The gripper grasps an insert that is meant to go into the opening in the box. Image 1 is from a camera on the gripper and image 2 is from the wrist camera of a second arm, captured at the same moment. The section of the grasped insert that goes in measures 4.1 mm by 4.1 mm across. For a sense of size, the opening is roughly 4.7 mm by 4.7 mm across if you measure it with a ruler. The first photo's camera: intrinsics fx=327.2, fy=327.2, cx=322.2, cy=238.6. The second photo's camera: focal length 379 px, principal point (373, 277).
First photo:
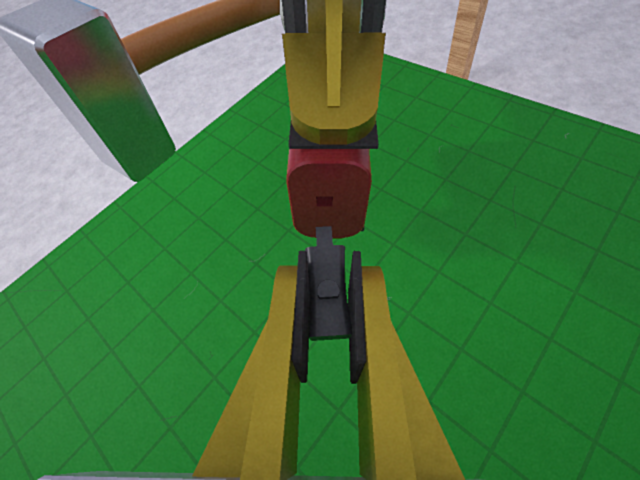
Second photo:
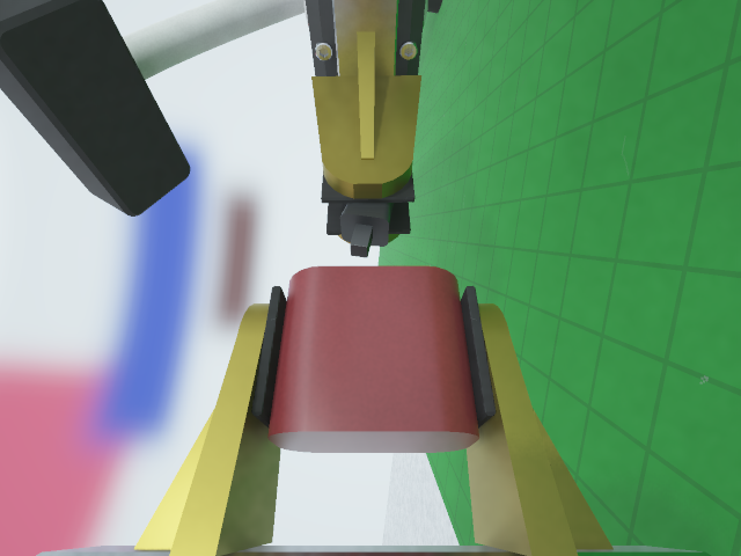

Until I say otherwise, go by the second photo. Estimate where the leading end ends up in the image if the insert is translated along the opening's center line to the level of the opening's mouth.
(357, 290)

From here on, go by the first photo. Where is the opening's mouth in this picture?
(324, 201)

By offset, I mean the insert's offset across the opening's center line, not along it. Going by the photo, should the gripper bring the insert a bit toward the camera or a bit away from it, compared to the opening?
A bit away from the camera, 1 mm.

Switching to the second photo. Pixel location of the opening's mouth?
(363, 290)

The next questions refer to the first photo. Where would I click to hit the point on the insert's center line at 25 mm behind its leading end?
(330, 325)

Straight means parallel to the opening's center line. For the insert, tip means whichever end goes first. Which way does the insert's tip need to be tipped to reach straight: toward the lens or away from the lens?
Away from the lens, by 10.6°.

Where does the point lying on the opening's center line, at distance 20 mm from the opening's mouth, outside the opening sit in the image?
(323, 263)

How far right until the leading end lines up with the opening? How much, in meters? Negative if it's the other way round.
0.000

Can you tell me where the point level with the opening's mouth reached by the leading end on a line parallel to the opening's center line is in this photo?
(324, 198)

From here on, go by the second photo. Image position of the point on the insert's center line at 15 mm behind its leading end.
(370, 207)

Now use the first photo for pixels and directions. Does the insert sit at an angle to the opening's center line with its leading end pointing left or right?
left

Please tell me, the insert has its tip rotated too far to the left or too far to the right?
Too far to the left.

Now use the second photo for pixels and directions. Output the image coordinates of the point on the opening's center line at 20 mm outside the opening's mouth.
(364, 220)

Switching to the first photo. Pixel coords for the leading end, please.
(323, 229)

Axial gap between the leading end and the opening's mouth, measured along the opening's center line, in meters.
0.011 m

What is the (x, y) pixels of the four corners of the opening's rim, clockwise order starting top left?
(316, 196), (332, 196), (332, 206), (316, 206)

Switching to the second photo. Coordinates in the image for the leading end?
(358, 251)

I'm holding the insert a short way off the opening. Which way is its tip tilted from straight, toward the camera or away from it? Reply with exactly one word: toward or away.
toward

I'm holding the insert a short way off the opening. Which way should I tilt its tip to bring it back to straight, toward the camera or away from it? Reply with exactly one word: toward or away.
away
